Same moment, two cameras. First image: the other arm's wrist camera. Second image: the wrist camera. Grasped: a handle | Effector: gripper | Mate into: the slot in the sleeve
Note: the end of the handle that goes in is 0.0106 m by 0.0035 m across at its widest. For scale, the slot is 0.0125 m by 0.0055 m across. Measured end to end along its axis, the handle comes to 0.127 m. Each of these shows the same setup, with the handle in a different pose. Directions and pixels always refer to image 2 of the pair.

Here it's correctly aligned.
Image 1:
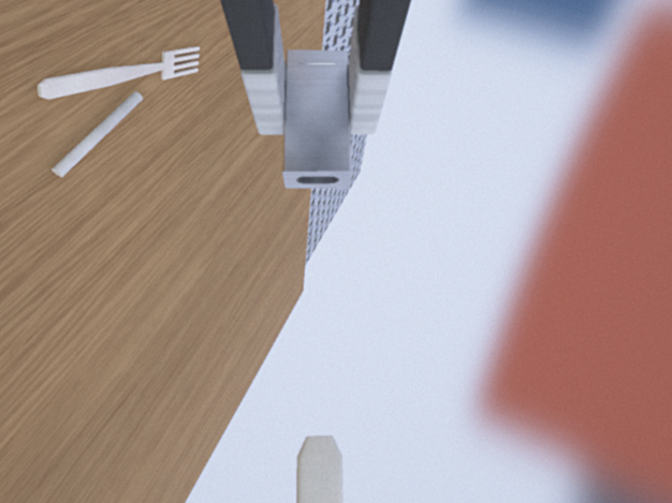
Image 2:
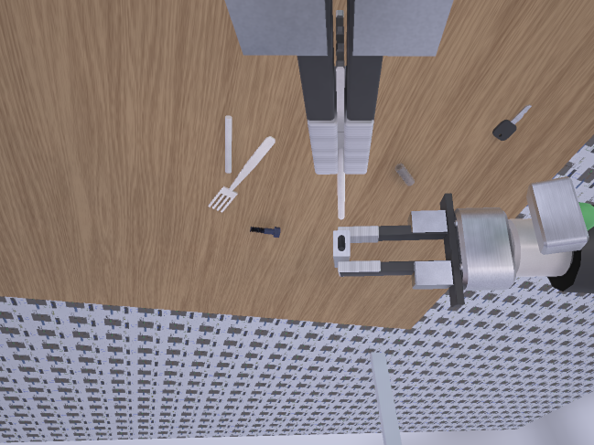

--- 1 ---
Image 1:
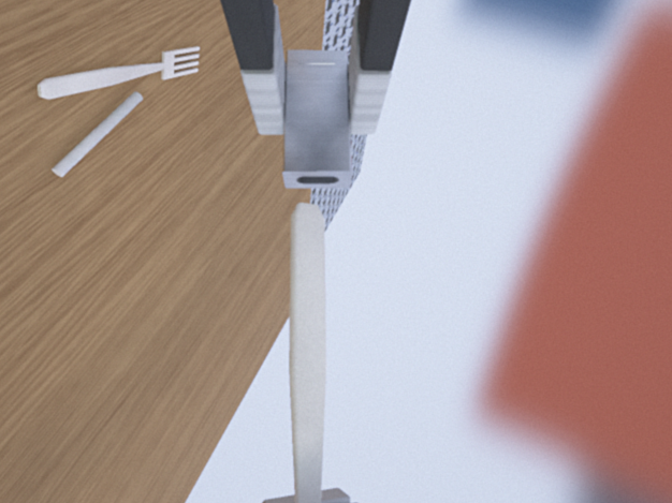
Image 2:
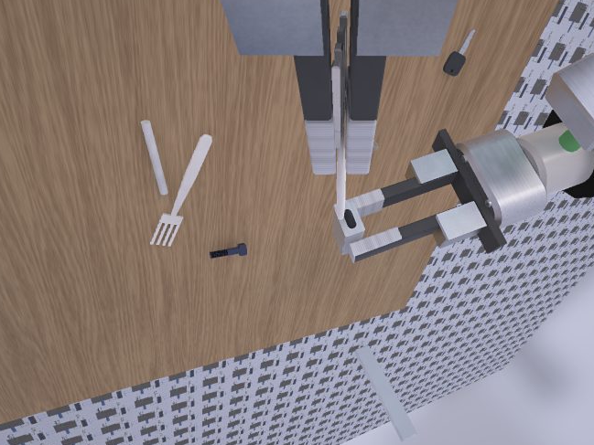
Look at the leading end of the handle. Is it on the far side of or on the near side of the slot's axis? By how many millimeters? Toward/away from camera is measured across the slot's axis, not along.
0 mm

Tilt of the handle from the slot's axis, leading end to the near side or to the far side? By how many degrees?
Far side, 2°

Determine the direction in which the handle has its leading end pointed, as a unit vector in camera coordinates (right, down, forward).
[-0.02, 0.34, 0.94]

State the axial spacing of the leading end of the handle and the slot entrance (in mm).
6 mm

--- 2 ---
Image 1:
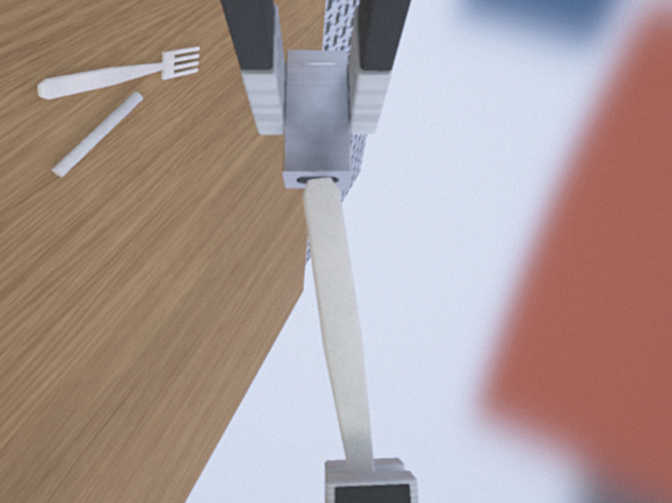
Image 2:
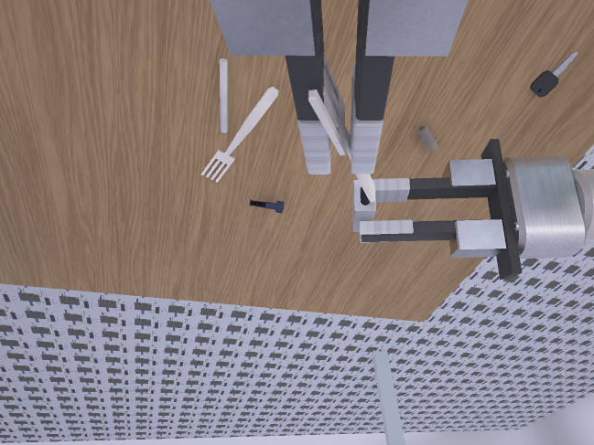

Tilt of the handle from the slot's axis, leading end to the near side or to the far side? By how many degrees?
Far side, 10°

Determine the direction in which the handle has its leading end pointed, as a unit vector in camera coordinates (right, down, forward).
[0.17, 0.20, 0.96]

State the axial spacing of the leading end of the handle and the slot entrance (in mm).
2 mm

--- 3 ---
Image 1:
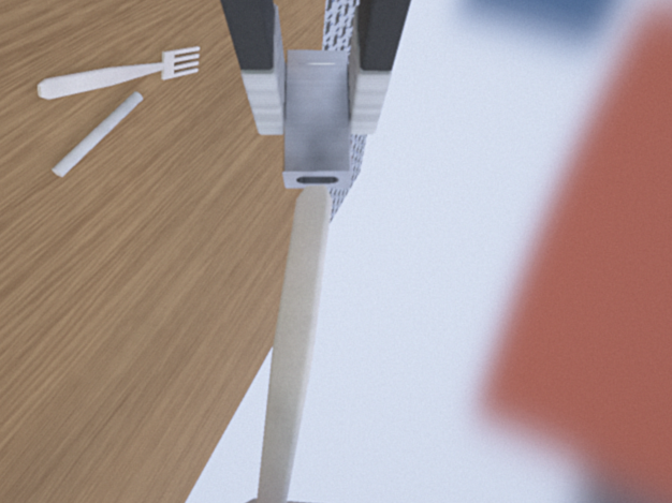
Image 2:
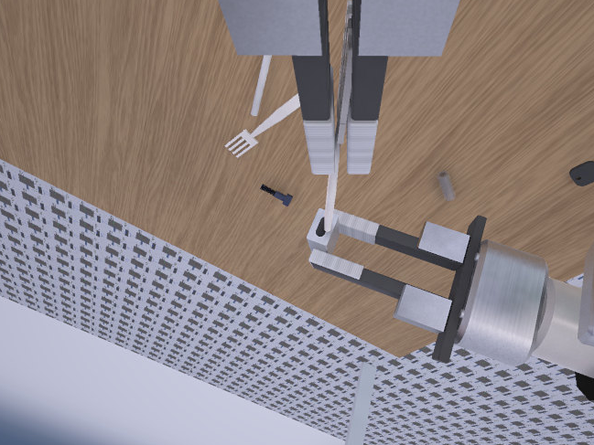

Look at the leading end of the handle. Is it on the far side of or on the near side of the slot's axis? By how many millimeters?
Near side, 1 mm

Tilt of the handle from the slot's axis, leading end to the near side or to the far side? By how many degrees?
Near side, 5°

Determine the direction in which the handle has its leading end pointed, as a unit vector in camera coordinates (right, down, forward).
[-0.11, 0.43, 0.89]

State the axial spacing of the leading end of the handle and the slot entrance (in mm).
3 mm

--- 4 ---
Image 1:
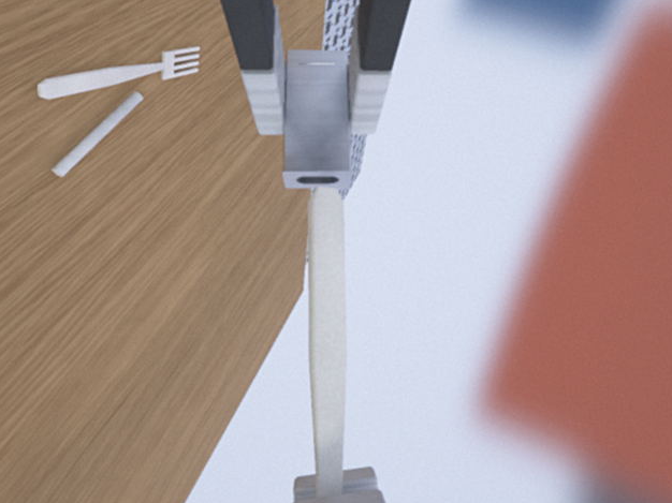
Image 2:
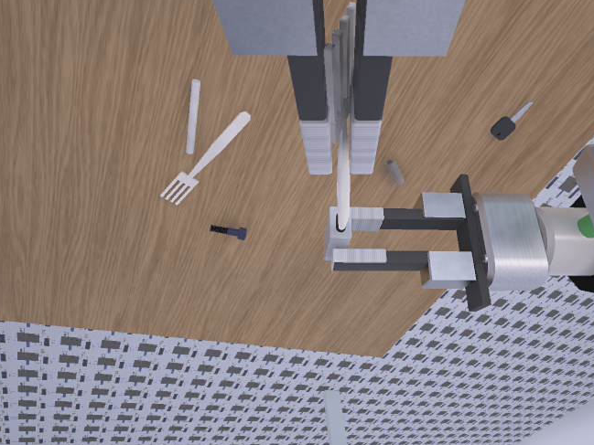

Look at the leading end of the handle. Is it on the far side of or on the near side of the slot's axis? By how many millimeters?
Near side, 2 mm

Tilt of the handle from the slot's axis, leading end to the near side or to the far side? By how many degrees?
Far side, 2°

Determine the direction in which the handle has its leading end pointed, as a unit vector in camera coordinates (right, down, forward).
[-0.01, 0.42, 0.91]

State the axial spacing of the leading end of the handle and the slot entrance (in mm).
3 mm

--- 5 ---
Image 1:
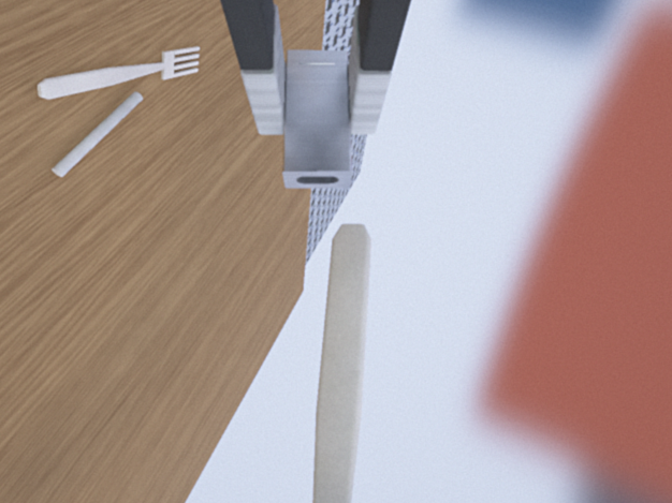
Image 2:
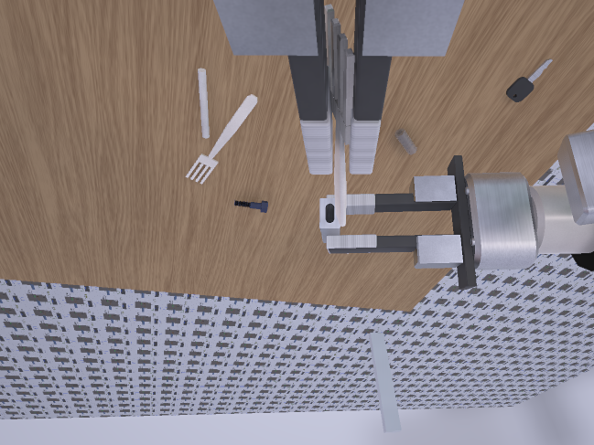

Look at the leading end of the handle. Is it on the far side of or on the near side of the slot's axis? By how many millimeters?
Near side, 10 mm

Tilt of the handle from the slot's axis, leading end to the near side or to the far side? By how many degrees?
Near side, 6°

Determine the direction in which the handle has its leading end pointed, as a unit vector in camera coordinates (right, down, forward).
[-0.03, 0.40, 0.92]

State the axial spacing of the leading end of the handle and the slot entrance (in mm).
16 mm
